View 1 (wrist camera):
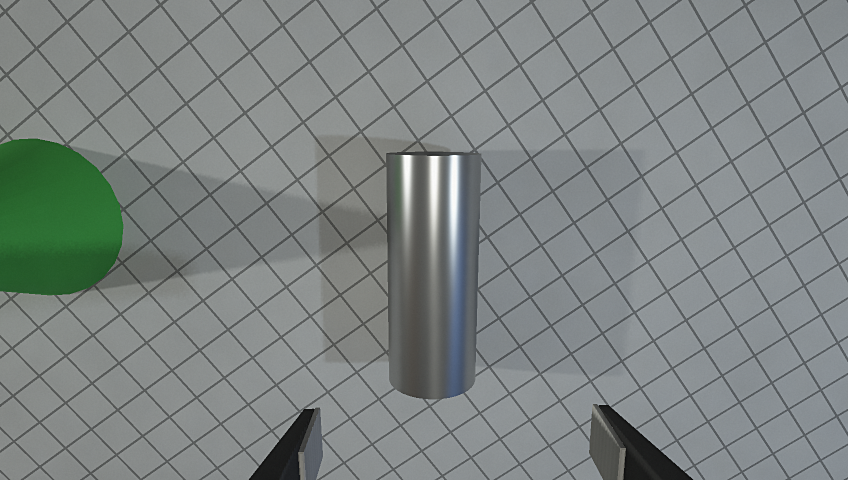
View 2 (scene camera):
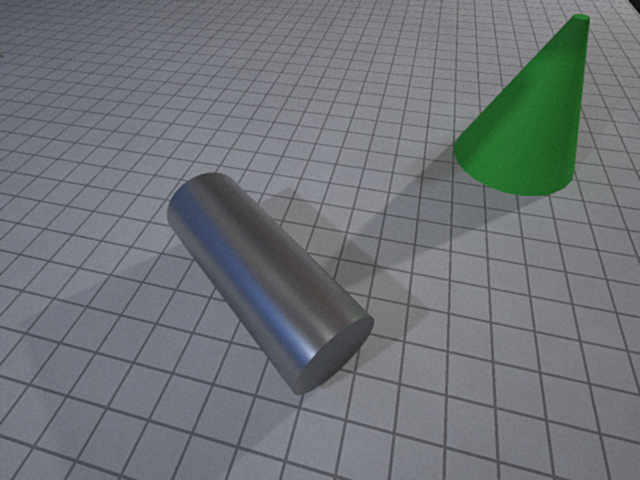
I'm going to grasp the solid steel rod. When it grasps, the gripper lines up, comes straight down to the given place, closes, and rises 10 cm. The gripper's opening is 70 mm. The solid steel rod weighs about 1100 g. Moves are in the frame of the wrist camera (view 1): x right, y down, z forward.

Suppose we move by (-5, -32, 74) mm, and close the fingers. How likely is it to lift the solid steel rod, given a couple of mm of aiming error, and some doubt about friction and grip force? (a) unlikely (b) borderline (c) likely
a

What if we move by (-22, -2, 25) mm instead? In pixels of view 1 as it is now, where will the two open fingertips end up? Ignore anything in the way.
(266, 393) and (491, 390)

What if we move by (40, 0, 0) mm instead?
(476, 431) and (744, 428)

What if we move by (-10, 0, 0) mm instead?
(283, 431) and (552, 428)
